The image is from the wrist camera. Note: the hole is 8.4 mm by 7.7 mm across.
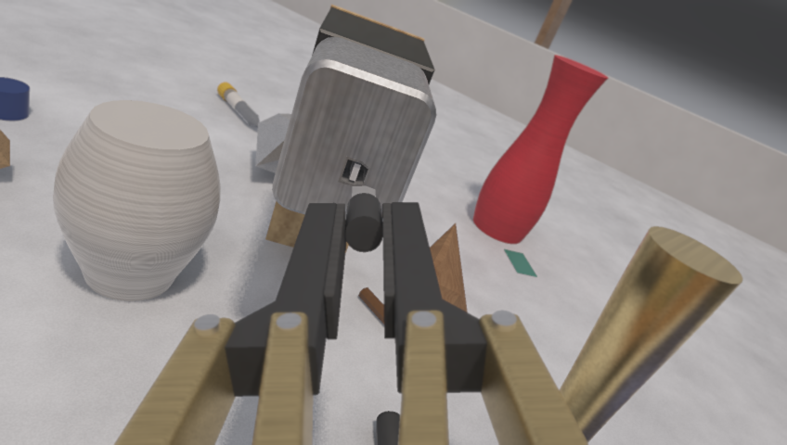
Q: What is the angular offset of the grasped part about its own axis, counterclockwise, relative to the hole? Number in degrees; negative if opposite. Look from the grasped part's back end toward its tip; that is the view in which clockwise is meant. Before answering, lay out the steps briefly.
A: Across its tip, its midline runs from (352, 197) to (375, 197)
Matched to the hole, that would run from (353, 194) to (374, 201)
So it's rolled about 19° counterclockwise
=> 19
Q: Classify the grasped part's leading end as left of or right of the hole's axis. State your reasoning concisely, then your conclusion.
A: Tip at (364, 197), hole at (354, 173)
Gap along the axis ≈ 13.9 mm
Pushed straight in, it lands at (364, 179)
Its miss has a component of 10.5 px right
Scale that way ≈ 2.89 px/mm
Offset = 10.5 / 2.89 = 3.6 mm
=> Right
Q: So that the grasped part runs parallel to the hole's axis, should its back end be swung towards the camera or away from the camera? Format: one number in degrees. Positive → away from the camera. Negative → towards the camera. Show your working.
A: If it were straight, the grasped part would be seen about 27° from end-on
It's seen about 17° from end-on
Its back end leans 27 - 17 = 10° towards the camera, so its tip points away from the camera
=> 10
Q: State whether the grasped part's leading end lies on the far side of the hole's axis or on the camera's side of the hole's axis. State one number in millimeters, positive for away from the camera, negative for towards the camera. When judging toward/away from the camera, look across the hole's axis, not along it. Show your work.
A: Tip at (364, 197), hole at (354, 173)
Gap along the axis ≈ 13.9 mm
Pushed straight in, it lands at (364, 179)
Its miss has a component of 5.7 px away from the camera
Scale that way ≈ 2.63 px/mm
Offset = 5.7 / 2.63 = 2.2 mm
=> 2.2
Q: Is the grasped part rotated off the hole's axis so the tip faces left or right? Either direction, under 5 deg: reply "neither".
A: neither
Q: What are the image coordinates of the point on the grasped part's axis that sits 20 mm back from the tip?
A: (364, 218)
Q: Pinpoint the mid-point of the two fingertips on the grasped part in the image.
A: (364, 222)
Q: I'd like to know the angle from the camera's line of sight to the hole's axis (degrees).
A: 24
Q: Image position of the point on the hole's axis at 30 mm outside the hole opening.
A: (351, 214)
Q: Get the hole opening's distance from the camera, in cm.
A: 18.7 cm
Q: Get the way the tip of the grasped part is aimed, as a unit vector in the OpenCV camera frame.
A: [-0.05, -0.34, 0.94]
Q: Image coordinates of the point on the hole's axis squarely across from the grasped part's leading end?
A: (353, 190)
